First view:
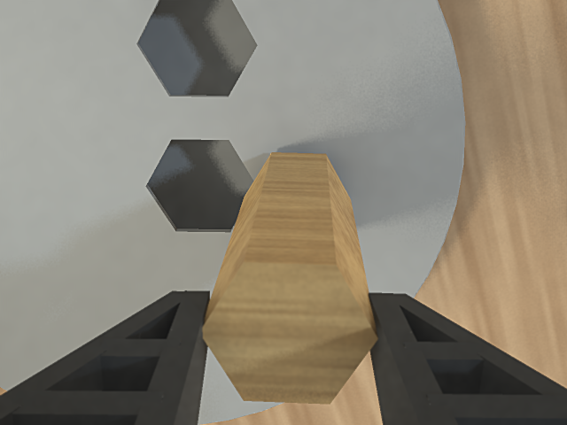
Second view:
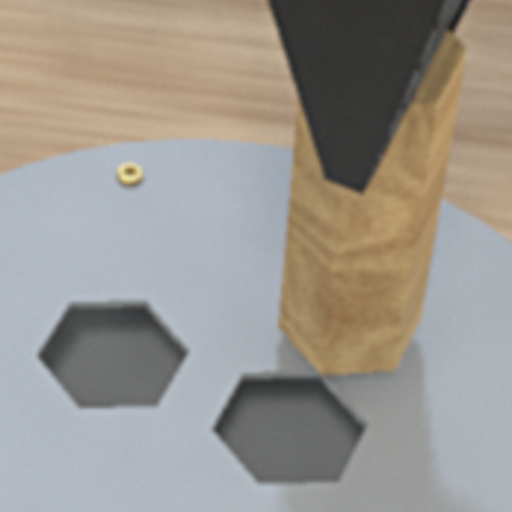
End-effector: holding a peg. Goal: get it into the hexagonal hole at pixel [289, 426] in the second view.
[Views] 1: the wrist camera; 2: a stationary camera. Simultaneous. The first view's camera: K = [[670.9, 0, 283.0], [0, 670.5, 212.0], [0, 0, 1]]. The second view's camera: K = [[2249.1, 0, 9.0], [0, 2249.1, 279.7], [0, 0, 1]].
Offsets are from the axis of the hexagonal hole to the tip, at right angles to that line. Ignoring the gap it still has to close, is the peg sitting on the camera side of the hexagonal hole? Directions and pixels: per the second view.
No
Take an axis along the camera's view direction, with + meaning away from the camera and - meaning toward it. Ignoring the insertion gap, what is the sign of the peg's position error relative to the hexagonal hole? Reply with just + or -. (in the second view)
+
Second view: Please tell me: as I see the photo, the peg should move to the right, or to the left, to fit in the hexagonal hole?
To the left
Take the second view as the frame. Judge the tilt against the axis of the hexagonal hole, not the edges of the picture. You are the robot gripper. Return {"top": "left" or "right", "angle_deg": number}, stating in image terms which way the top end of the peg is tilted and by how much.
{"top": "left", "angle_deg": 3}
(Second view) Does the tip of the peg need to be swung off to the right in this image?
No.
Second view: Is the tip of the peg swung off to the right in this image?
Yes.
